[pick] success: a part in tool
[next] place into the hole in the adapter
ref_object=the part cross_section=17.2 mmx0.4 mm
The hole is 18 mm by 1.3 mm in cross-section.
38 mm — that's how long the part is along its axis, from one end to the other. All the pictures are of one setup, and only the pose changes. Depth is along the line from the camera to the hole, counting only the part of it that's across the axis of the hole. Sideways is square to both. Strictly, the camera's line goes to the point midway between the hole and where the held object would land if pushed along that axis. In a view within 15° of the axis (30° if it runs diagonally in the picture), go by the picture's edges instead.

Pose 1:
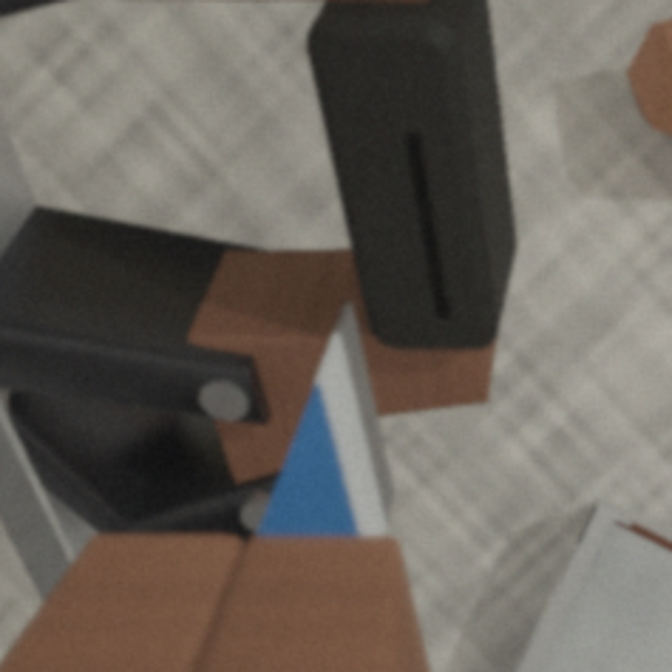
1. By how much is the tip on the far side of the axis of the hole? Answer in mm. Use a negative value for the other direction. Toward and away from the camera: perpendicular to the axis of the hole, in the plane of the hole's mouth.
0.0

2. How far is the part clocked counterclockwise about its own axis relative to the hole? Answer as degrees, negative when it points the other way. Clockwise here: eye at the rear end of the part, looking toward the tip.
0

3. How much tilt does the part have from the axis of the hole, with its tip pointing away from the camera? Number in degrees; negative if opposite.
0

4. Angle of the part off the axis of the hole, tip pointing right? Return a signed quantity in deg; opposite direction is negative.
0

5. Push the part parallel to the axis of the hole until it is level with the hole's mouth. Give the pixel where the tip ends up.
(427,234)

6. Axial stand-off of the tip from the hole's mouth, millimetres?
26.0 mm

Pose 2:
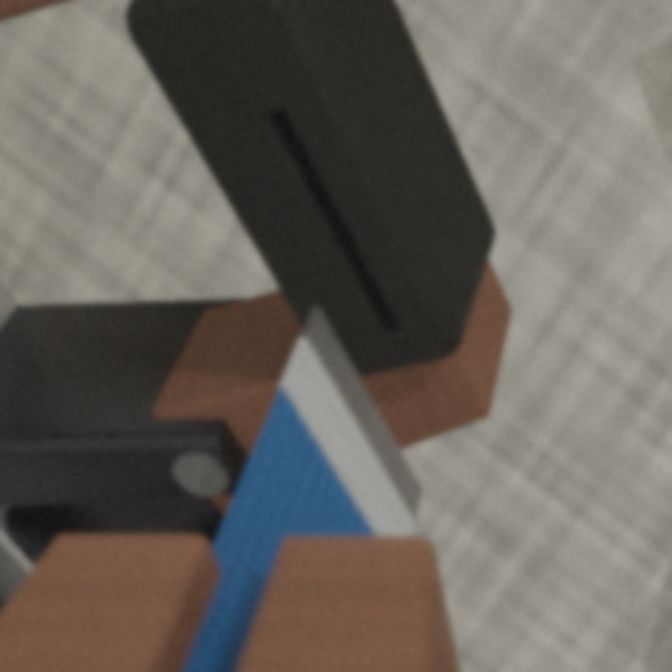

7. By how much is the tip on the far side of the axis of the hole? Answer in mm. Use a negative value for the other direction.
6.9

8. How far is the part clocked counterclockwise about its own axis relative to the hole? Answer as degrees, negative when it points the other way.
0

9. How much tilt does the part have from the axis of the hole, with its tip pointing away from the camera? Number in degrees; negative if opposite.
2

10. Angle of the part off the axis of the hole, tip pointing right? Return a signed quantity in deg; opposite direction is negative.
-2

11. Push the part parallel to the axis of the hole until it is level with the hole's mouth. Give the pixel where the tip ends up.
(395,343)

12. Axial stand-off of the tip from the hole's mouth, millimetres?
8.2 mm

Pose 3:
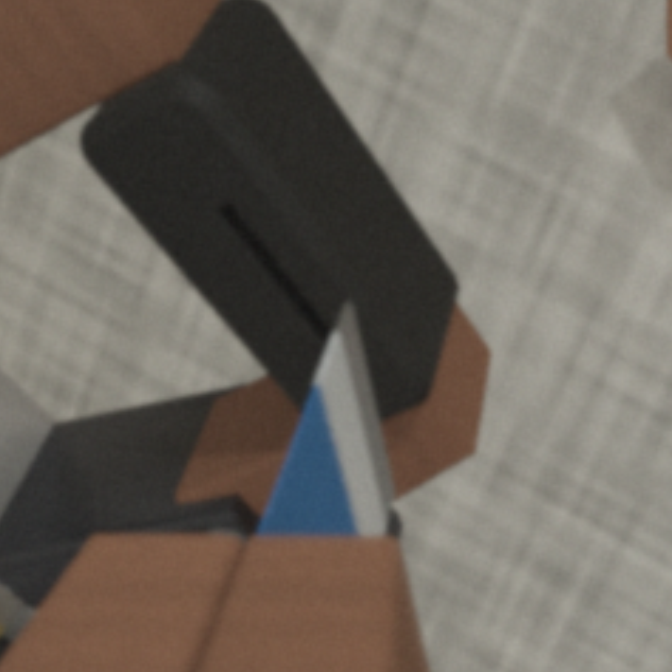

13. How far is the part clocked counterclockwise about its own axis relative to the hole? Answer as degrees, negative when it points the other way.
-26

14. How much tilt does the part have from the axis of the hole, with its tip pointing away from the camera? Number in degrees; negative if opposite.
0

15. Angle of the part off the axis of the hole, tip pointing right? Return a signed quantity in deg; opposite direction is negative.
0

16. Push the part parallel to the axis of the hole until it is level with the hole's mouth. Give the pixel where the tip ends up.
(399,320)

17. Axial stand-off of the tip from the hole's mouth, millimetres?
11.6 mm

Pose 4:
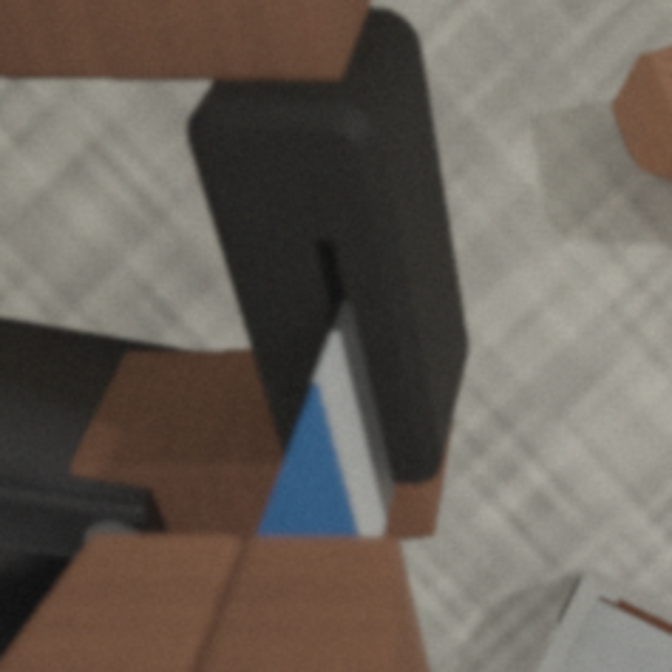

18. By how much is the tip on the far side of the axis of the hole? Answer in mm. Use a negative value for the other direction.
3.0

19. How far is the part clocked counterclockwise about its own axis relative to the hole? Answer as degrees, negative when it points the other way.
0

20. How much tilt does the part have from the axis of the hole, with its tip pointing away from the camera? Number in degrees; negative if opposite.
0

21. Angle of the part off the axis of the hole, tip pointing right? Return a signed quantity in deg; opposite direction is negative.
0

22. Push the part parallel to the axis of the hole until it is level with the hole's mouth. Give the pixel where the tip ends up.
(371,399)

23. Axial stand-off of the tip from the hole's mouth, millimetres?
0.2 mm

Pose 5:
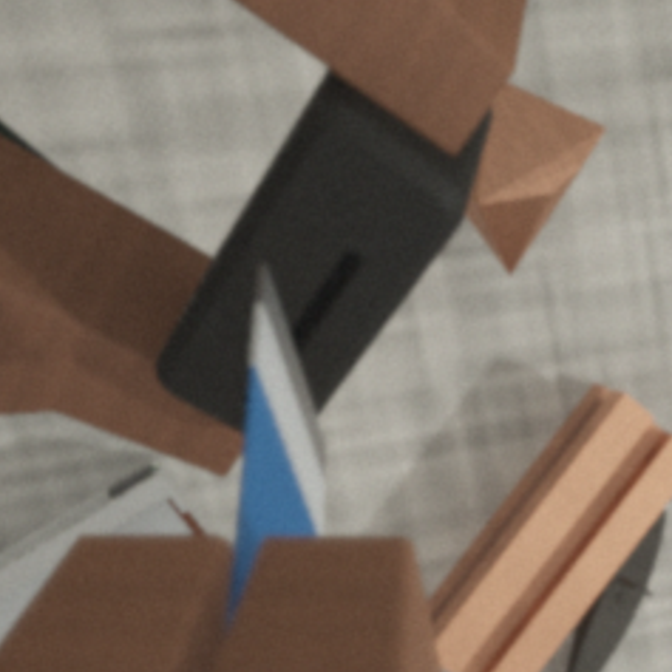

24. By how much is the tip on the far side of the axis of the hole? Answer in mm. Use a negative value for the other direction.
-3.3

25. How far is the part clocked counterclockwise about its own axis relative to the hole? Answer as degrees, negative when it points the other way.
40

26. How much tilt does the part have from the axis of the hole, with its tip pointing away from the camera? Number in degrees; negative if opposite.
-3

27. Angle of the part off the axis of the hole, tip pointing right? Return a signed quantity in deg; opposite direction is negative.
-12

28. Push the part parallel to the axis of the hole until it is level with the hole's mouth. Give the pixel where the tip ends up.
(317,306)

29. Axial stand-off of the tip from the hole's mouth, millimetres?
7.5 mm
